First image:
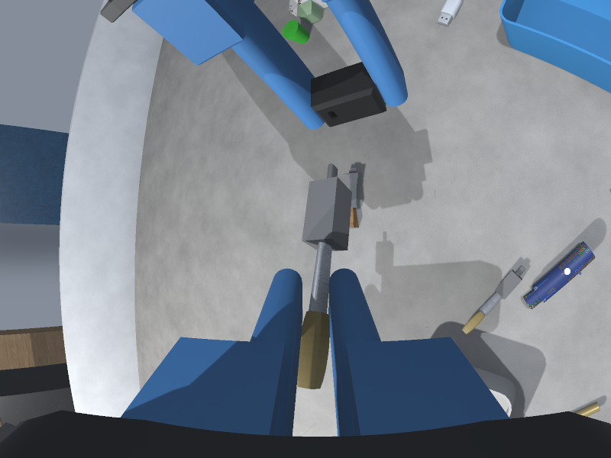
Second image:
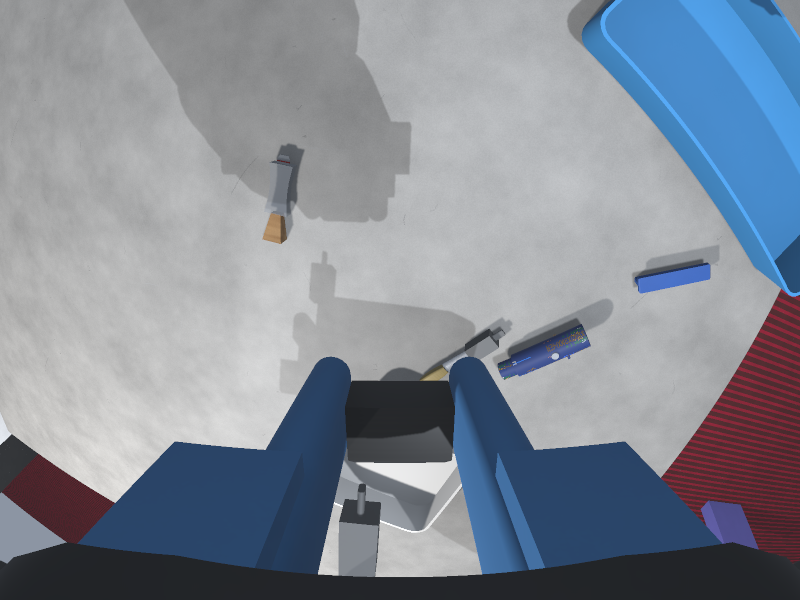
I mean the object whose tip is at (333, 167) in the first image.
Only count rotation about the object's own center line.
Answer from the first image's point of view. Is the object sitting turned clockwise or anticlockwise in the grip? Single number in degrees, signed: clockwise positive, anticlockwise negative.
-30
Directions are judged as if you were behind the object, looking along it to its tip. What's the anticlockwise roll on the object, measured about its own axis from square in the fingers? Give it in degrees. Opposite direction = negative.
30
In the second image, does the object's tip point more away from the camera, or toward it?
toward
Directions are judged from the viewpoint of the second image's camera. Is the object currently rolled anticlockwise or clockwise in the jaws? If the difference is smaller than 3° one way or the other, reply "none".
clockwise
